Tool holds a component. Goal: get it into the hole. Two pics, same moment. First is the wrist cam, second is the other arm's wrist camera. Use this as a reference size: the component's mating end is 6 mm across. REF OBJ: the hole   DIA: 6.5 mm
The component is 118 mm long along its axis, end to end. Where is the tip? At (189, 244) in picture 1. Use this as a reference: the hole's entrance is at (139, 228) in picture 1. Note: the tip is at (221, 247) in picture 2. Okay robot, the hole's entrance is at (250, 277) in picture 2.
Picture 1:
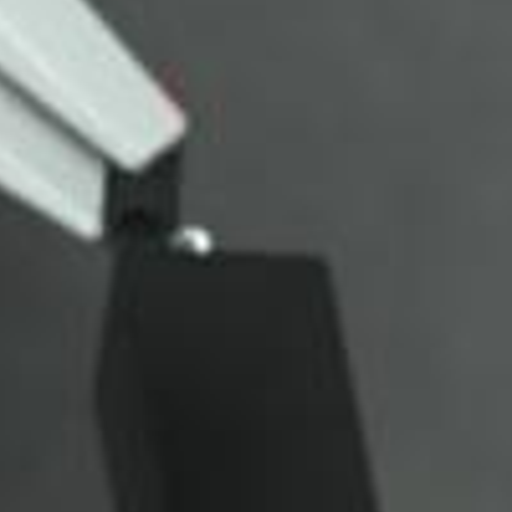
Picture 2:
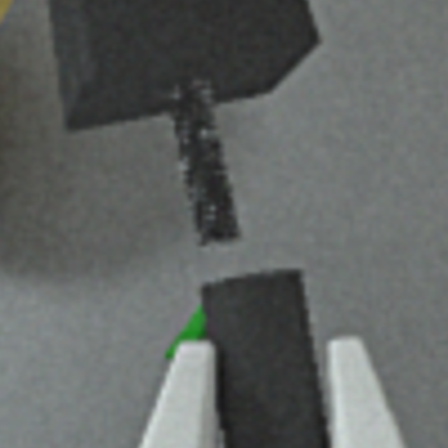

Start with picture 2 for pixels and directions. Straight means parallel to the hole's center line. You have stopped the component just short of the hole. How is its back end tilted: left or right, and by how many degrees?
Left, 3.5°

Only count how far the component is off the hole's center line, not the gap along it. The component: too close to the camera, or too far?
Too far

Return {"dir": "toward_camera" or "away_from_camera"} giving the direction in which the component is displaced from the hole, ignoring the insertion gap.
{"dir": "away_from_camera"}

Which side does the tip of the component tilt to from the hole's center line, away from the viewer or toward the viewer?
Toward

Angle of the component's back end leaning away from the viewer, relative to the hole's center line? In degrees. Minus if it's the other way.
6.8
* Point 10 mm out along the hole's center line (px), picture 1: (136, 272)
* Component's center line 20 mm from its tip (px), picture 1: (208, 334)
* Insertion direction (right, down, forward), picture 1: [-0.07, -0.66, 0.74]
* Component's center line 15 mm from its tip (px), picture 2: (194, 125)
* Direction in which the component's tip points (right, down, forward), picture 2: [0.23, 0.93, -0.27]
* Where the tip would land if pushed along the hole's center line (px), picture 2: (226, 277)
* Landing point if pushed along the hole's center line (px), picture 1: (189, 229)
